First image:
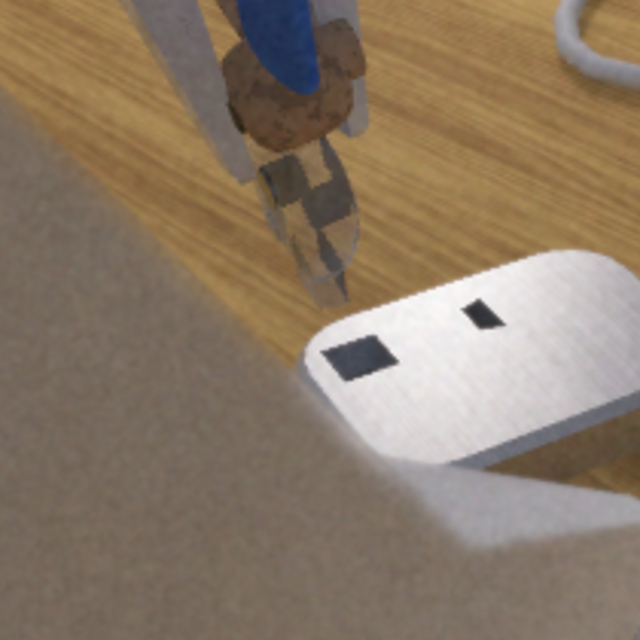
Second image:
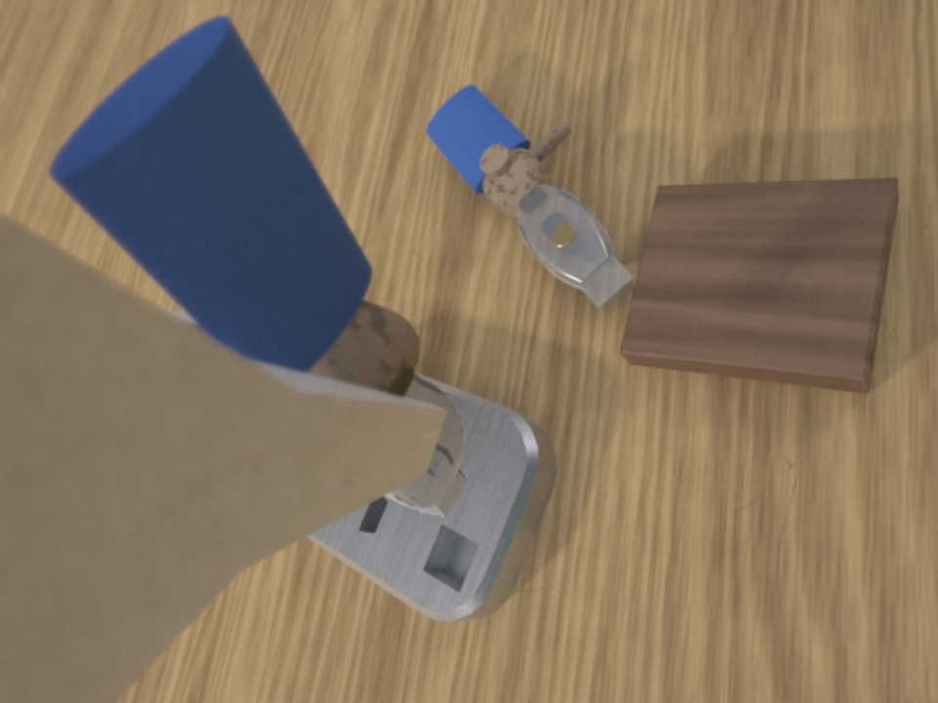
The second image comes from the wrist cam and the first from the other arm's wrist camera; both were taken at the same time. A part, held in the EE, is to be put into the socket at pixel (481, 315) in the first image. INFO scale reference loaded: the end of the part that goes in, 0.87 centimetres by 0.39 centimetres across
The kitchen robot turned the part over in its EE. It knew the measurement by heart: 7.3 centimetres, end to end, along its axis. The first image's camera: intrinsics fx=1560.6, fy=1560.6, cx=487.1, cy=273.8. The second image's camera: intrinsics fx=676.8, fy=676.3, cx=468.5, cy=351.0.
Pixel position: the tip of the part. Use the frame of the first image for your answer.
(321, 287)
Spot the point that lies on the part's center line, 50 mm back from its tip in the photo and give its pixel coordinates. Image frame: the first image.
(274, 17)
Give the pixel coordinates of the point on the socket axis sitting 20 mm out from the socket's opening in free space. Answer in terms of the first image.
(477, 205)
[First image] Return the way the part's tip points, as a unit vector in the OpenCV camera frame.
[0.02, 0.59, 0.81]
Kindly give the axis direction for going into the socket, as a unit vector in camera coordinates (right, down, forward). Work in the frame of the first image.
[0.03, 0.83, 0.55]
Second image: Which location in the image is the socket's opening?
(374, 513)
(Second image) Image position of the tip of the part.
(447, 494)
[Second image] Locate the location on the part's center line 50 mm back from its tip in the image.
(300, 298)
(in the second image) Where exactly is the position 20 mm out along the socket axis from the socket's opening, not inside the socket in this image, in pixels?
(305, 500)
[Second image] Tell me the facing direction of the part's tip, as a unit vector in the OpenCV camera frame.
[0.25, 0.54, 0.81]
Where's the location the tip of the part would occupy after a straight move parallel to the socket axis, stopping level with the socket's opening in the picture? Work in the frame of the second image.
(518, 513)
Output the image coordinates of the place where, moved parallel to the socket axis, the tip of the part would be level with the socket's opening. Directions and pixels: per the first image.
(336, 424)
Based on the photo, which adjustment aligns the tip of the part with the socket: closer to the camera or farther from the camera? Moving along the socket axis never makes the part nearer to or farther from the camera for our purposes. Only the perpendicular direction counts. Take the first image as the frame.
farther
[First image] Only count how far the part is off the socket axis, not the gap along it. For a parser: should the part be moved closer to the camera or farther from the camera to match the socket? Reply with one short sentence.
It should be moved farther from the camera.
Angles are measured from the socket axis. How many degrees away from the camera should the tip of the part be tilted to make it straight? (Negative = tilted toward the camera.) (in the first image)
-20°
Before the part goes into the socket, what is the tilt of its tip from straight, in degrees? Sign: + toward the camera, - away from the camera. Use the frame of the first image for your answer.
-20°
